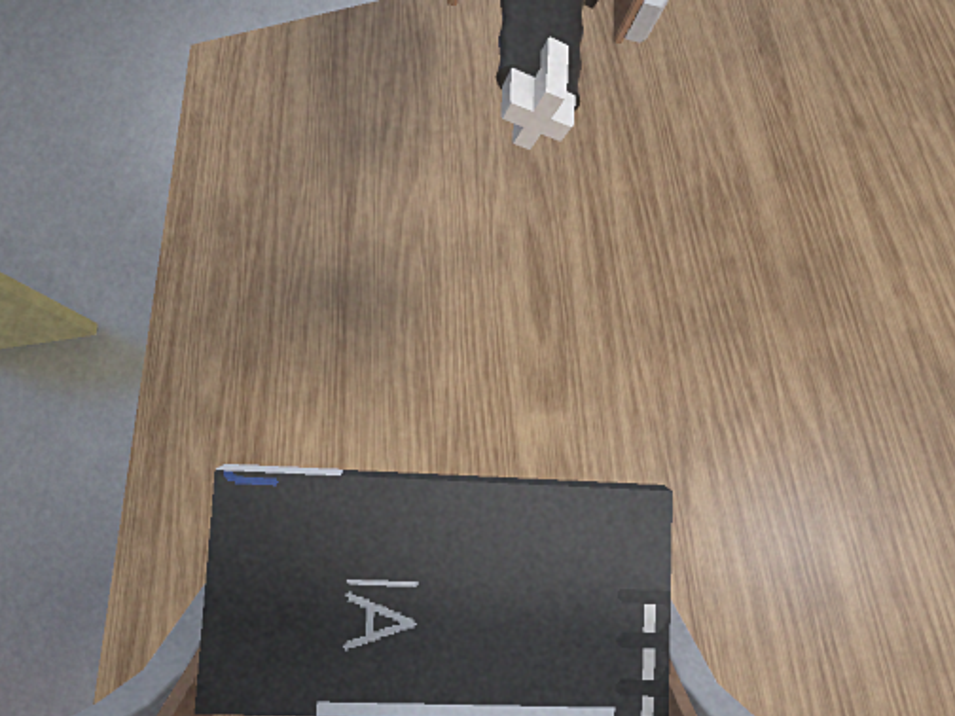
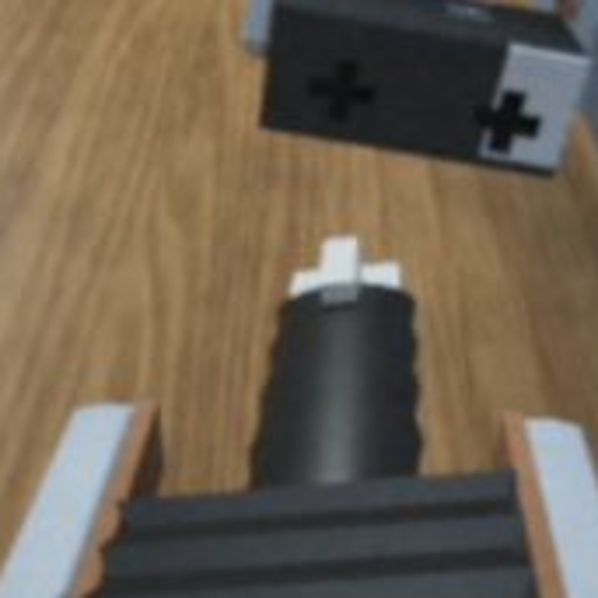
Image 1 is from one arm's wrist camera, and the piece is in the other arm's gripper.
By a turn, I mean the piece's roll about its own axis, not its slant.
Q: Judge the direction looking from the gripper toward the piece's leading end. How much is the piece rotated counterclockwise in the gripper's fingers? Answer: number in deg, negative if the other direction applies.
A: 11
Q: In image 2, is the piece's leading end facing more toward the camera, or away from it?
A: Away
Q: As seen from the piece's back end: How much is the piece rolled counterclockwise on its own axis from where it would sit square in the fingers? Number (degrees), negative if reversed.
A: 11
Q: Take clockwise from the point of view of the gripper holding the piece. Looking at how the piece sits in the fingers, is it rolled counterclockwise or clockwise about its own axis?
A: Counterclockwise
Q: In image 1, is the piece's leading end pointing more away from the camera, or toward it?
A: Toward
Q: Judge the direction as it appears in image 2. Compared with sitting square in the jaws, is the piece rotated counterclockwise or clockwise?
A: Counterclockwise
